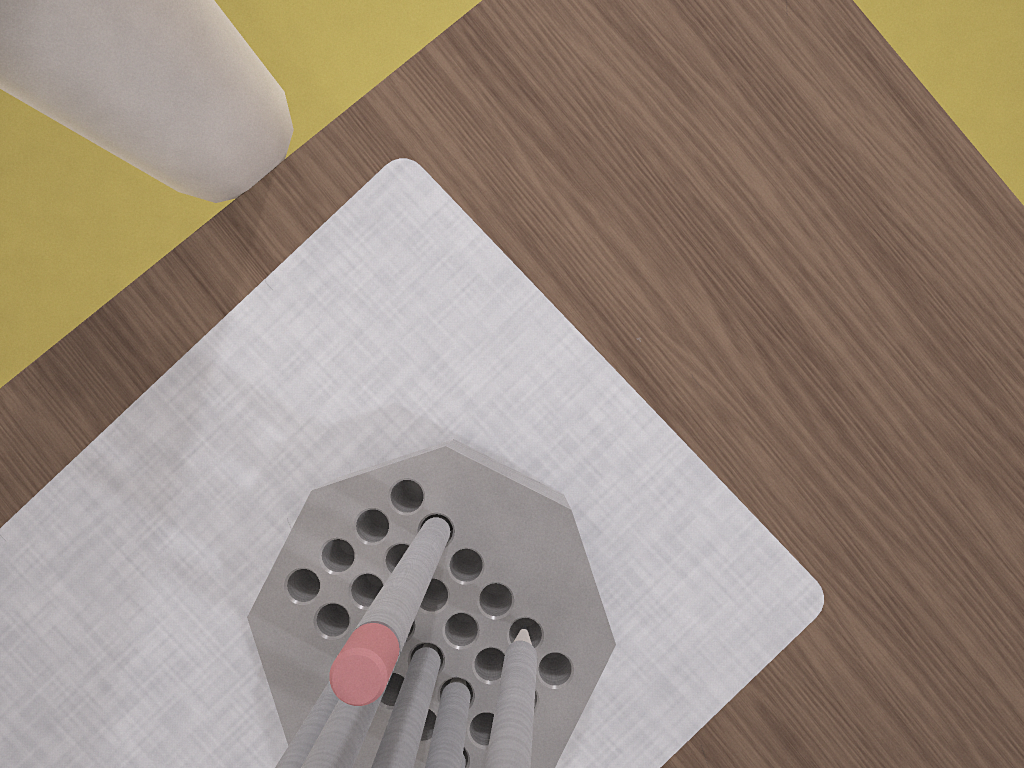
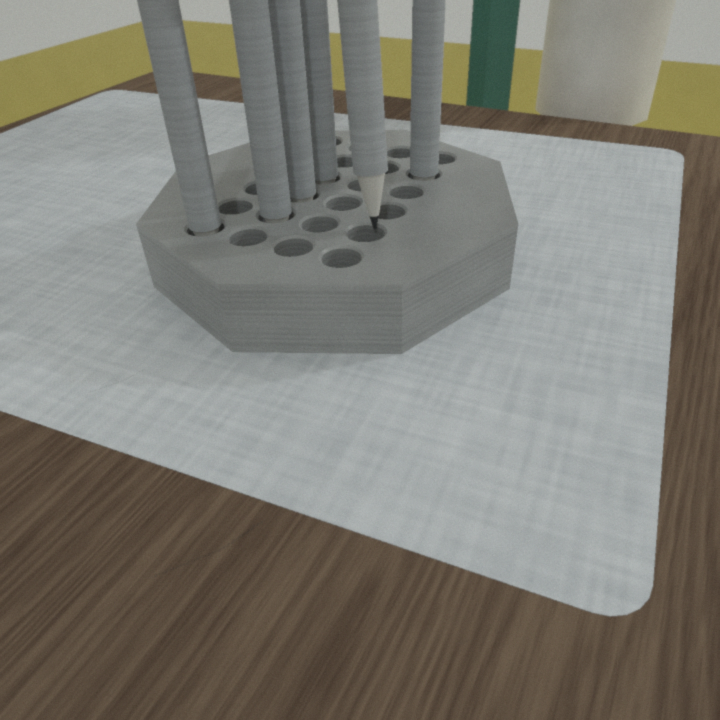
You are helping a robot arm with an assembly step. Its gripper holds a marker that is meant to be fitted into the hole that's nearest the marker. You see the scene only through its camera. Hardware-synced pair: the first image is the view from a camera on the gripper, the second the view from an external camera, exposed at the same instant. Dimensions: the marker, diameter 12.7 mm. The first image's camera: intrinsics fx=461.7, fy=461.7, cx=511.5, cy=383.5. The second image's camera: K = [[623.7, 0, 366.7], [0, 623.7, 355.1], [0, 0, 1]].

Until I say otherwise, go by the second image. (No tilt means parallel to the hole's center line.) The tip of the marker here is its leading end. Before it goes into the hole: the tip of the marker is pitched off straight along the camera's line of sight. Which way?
Toward the lens
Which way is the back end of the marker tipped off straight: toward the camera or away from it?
The back end is tipped away from the camera.
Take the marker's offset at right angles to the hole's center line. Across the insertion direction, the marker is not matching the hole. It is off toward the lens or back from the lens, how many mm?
Back from the lens, 1.9 mm.
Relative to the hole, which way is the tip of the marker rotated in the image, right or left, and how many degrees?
Right, 3 degrees
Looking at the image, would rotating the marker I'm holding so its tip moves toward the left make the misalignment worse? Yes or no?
No
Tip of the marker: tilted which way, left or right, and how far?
3° to the right
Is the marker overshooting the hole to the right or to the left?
right
